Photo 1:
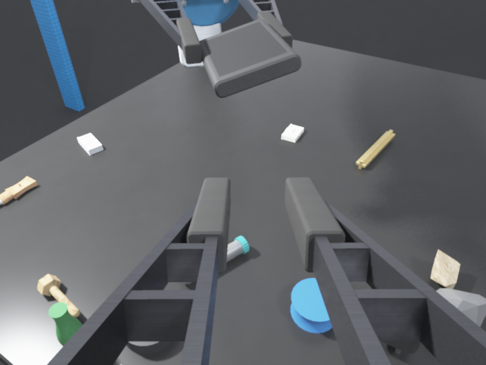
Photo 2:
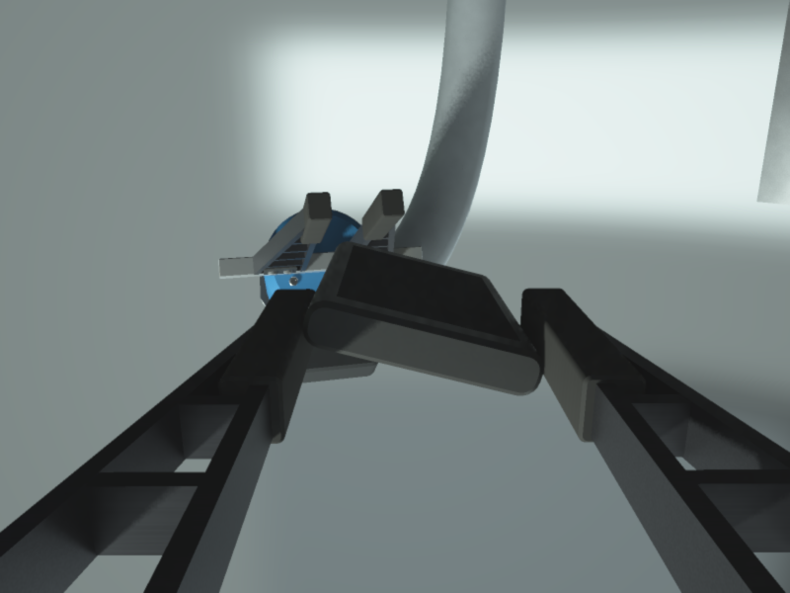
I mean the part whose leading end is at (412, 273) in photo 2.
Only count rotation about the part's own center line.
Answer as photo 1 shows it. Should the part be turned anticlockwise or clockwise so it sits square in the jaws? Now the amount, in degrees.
clockwise, 14 deg
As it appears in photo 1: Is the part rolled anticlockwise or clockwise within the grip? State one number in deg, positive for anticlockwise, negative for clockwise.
14
